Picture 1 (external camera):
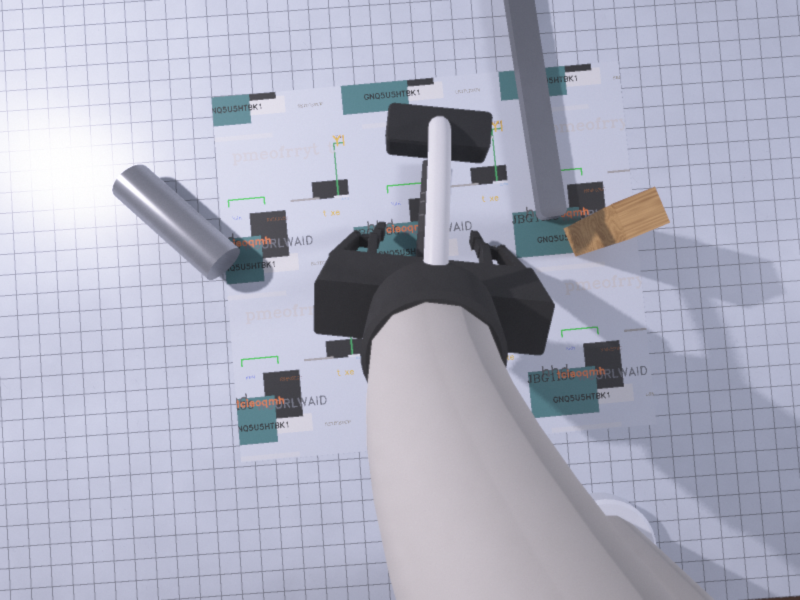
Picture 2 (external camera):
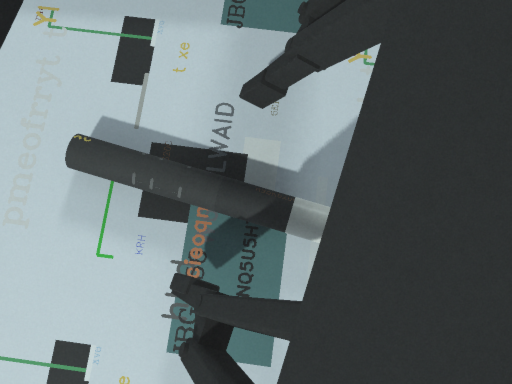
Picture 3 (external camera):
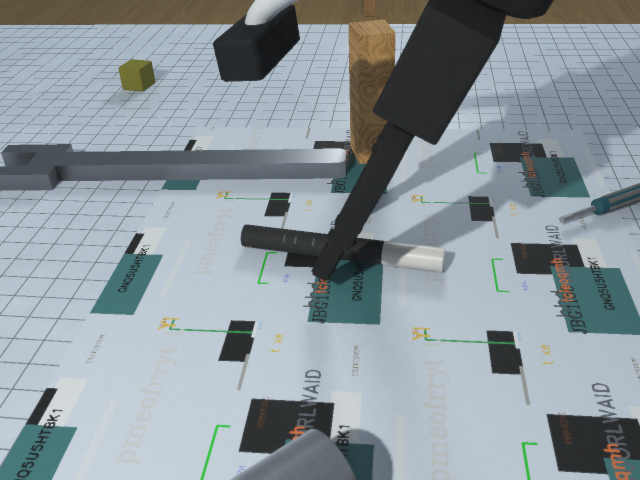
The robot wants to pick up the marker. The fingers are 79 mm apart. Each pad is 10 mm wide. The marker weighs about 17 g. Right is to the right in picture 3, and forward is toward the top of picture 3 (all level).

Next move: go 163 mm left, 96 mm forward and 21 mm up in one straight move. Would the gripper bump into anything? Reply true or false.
false
